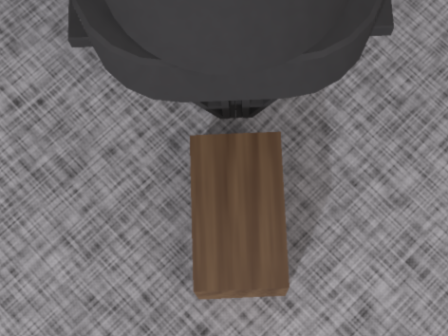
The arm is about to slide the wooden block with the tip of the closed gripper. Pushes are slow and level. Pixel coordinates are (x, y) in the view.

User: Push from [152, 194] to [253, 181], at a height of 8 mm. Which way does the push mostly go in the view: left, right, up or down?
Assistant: right

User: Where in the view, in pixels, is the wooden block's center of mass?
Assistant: [238, 217]

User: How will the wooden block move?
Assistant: It slides, and turns clockwise by about 50° (seen from above).
